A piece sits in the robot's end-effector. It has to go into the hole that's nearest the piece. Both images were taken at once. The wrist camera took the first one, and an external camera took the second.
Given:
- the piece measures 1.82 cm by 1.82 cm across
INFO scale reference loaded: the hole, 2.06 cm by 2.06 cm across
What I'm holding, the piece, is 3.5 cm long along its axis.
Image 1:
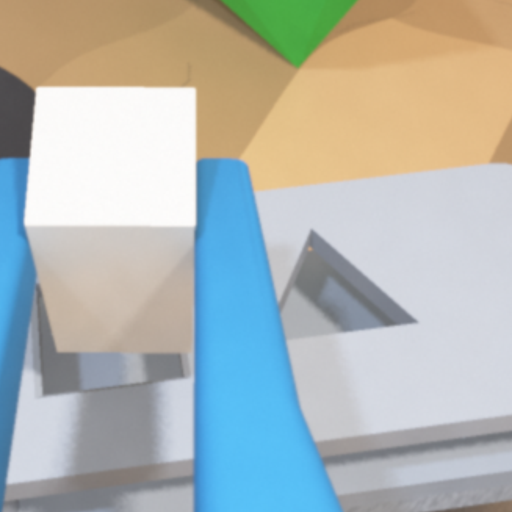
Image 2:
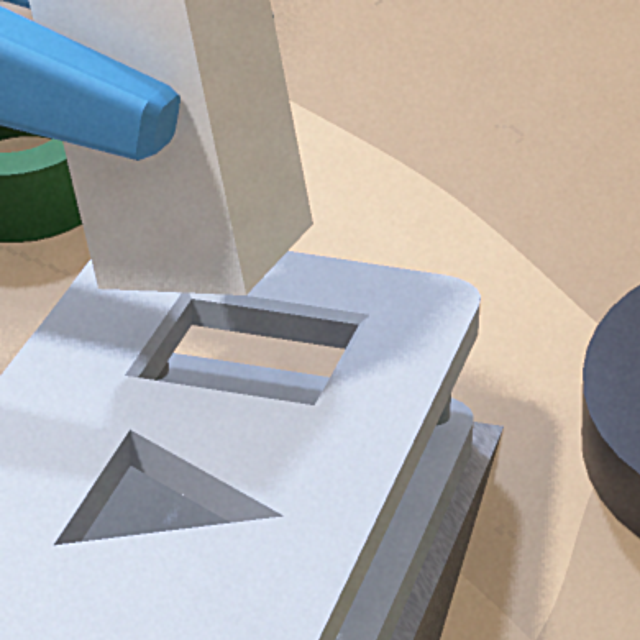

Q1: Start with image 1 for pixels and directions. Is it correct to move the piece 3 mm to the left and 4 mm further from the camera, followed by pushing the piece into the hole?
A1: Not yet. Tilt the piece's back end 11.4° further from the camera, pivoting on its tip. Roll it 8.2° anticlockwise, as seen from its back end. Then make that move, and guide it straight in.
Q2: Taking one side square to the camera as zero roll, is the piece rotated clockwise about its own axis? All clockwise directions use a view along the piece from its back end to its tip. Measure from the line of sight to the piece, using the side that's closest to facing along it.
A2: Yes
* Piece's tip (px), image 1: [126, 292]
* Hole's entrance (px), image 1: [106, 324]
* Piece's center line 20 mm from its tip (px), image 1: [119, 220]
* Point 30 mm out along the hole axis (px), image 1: [87, 189]
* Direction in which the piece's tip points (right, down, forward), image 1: [-0.01, 0.50, 0.87]
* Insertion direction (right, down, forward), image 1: [0.02, 0.66, 0.75]
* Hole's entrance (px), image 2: [250, 344]
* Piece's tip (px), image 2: [207, 255]
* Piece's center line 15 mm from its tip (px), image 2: [181, 133]
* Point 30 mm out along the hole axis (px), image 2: [252, 108]
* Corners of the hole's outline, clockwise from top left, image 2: [191, 291], [359, 317], [313, 400], [135, 372]
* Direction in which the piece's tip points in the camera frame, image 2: [0.09, 0.86, 0.49]
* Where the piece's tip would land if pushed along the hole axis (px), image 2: [207, 353]
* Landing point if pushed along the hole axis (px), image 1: [132, 343]
